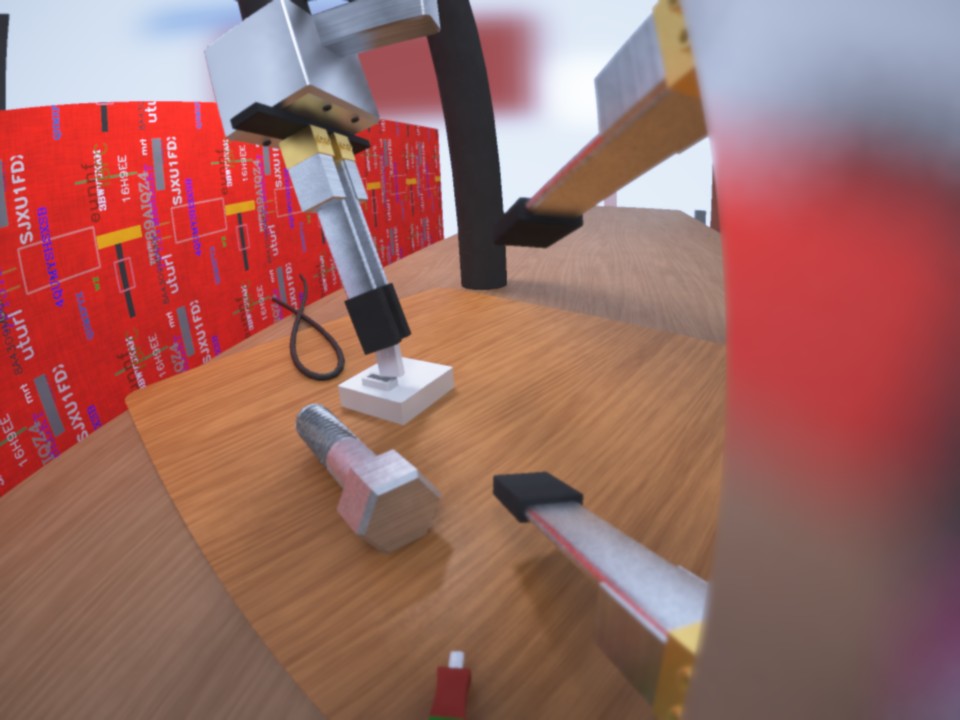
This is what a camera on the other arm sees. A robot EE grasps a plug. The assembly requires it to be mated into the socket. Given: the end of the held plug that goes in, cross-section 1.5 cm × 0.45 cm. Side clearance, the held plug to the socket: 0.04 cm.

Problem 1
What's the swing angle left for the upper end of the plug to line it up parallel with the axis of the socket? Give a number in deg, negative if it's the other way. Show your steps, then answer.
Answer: Lower end at (392, 375)
10 mm back along its center line: (389, 358)
If it were straight, that would be at (390, 359)
The difference has a component of 1.5 px left
At about 1.81 px/mm, that's 1.5 / 1.81 = 0.8 mm
Its upper end leans asin(0.8 / 10) = 5° that way, so its lower end points right
Answer: -5
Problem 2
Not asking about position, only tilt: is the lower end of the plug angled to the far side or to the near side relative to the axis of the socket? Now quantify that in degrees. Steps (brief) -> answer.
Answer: If it were straight, the plug would be seen about 66° from end-on
It's seen about 76° from end-on
Its upper end leans 76 - 66 = 10° to the far side, so its lower end points to the near side
Answer: 10° to the near side
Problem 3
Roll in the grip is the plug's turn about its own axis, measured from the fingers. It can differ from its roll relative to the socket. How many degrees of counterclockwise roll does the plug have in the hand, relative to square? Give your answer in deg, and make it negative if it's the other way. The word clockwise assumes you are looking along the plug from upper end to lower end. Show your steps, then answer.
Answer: Across its lower end, its midline runs from (382, 375) to (402, 375)
Square in the fingers, that would run from (380, 376) to (405, 374)
So it's rolled about 19° clockwise
Answer: -19
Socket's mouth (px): (379, 377)
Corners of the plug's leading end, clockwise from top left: (380, 376), (385, 374), (405, 374), (400, 377)
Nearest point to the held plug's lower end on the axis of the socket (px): (378, 375)
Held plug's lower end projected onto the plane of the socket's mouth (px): (393, 378)
